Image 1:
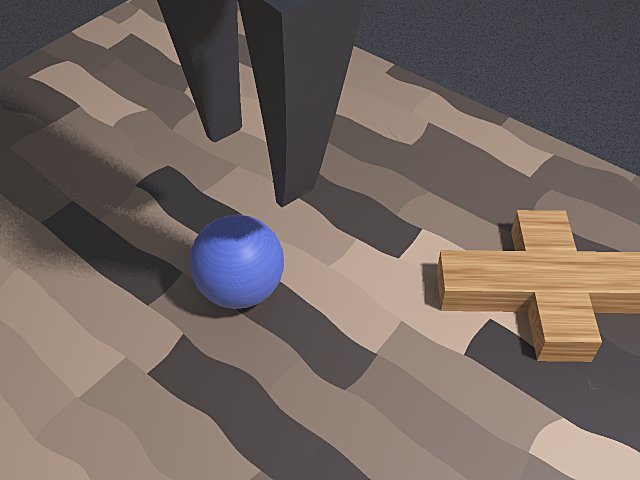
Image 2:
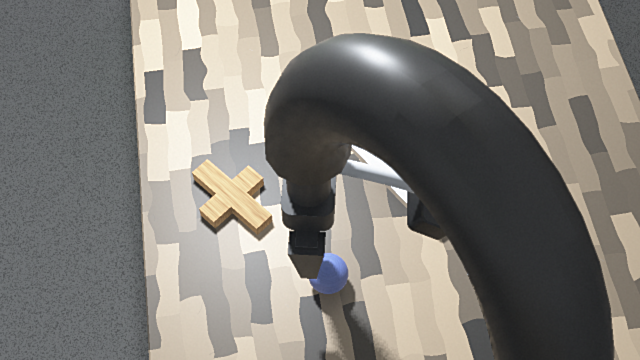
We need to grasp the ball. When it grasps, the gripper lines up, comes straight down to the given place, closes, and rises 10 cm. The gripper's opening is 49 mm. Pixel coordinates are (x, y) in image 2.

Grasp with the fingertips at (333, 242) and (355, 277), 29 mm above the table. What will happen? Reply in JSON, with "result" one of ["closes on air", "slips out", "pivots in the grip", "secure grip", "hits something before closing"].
{"result": "slips out"}
